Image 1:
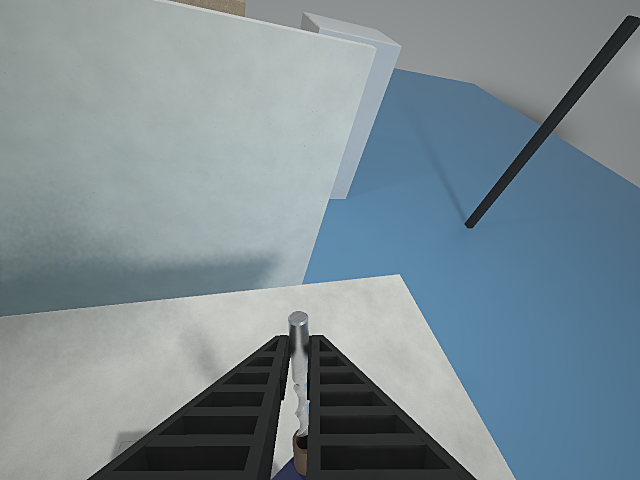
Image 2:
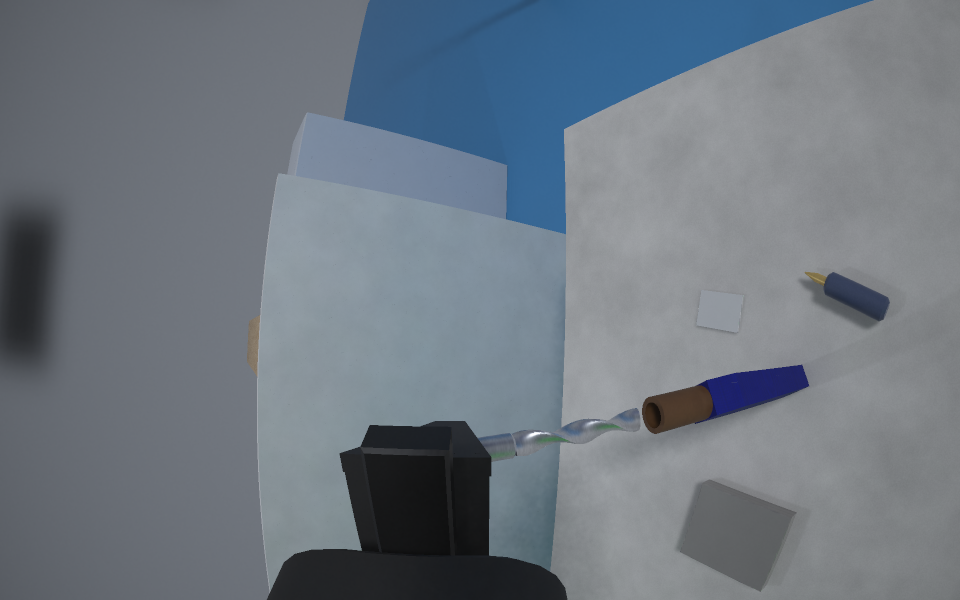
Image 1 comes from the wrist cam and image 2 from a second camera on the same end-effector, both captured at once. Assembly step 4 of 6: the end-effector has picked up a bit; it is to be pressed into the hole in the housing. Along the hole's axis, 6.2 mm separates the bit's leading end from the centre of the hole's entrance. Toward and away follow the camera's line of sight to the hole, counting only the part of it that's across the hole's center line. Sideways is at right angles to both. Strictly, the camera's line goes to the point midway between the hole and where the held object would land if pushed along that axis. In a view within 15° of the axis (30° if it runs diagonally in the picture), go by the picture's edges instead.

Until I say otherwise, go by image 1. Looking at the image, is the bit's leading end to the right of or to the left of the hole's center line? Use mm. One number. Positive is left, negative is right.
0
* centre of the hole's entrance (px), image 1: (304, 439)
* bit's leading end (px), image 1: (303, 432)
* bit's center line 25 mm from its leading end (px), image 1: (302, 404)
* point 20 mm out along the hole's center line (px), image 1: (303, 418)
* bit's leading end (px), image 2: (637, 419)
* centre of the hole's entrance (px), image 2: (652, 415)
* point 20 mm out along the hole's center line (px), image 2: (604, 426)
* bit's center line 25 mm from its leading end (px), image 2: (572, 433)
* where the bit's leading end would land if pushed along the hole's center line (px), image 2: (651, 415)
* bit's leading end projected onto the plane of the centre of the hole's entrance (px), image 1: (304, 438)
